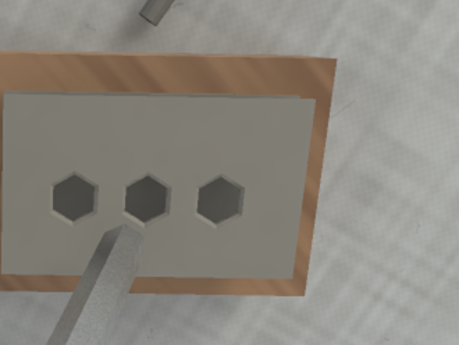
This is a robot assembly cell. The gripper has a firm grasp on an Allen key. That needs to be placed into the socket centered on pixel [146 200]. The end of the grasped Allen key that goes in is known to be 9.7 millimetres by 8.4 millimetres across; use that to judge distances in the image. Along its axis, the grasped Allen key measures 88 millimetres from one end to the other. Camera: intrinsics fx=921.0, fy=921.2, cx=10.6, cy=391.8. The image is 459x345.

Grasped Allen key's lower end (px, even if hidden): (124, 243)
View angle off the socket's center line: 12°
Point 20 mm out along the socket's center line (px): (159, 218)
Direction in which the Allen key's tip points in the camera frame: [0.28, -0.53, 0.80]
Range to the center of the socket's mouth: 20.8 cm
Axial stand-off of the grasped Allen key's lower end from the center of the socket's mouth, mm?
Can't tell exactly when looking along the axis: probably 0 to 13 mm. A look from the side would settle it.
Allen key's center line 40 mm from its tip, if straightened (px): (148, 294)
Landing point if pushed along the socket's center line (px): (119, 234)
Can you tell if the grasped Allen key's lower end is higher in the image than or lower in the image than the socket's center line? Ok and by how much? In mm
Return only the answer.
Lower, 7.4 mm
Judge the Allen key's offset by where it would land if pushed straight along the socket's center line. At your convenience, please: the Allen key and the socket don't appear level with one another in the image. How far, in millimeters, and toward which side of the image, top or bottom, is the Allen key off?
Toward the bottom, 7.4 mm
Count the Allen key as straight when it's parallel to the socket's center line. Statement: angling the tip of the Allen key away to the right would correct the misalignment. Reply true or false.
false
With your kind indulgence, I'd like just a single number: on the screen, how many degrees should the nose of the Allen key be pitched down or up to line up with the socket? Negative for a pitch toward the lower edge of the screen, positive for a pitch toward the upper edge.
-11°
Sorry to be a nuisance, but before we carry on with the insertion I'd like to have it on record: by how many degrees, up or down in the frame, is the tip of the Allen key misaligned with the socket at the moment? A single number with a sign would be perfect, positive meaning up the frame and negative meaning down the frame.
+11°
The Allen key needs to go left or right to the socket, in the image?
Right
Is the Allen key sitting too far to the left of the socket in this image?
Yes
